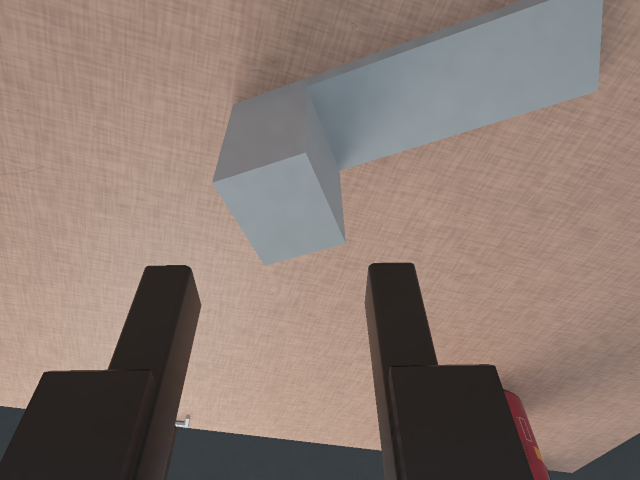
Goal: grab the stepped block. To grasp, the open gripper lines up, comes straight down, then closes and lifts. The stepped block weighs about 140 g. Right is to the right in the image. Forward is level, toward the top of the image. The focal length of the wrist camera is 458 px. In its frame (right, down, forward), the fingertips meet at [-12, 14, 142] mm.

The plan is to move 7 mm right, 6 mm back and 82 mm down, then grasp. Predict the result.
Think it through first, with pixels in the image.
Open fingertips: [247, 158] and [363, 157]
Their height above the table: 22 mm
Way in: a finger hits the stepped block at [230, 194].
Answer: A finger hits the stepped block on the way in.
